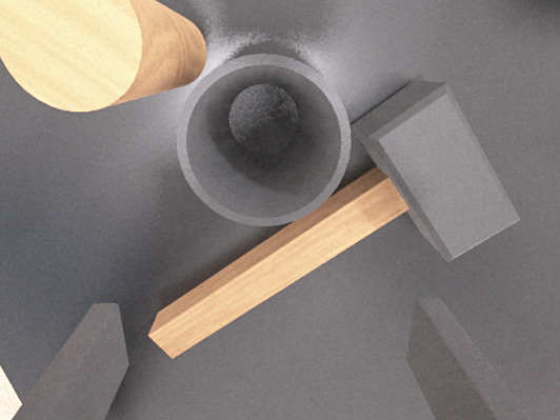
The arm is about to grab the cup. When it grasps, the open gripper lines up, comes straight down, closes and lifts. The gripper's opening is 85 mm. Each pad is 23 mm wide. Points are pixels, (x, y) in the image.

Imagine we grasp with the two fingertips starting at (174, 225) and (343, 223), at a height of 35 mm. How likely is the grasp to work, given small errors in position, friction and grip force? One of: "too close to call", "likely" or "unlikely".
unlikely
